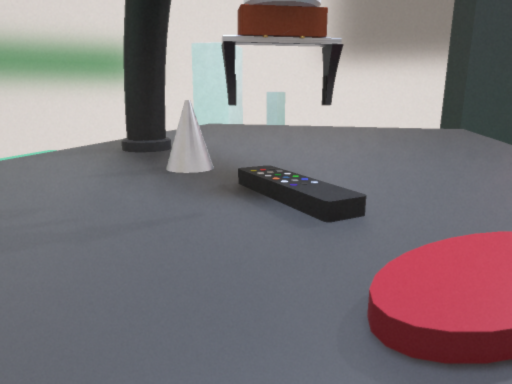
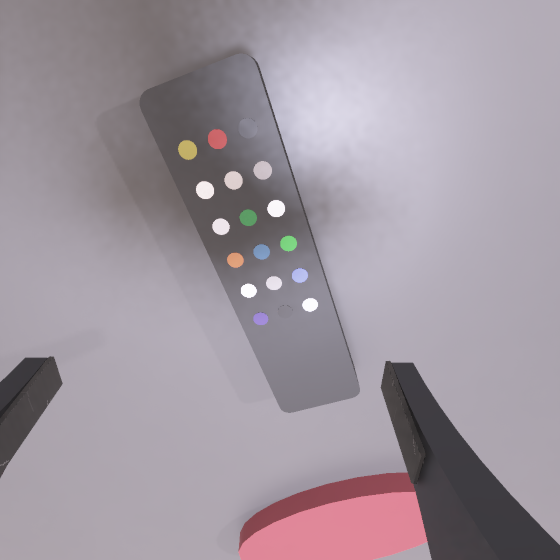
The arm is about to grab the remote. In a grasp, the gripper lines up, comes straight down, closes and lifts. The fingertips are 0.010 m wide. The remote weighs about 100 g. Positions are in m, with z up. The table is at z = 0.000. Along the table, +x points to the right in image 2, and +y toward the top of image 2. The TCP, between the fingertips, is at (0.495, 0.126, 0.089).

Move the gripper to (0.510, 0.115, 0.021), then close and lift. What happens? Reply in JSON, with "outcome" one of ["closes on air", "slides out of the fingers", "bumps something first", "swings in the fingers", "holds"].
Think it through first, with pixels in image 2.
Open fingertips: (177, 279) and (376, 282)
Their height above the table: 0.021 m
Way in: clear.
Between the pads: nothing. They close 0.003 m short of it.
Answer: {"outcome": "closes on air"}
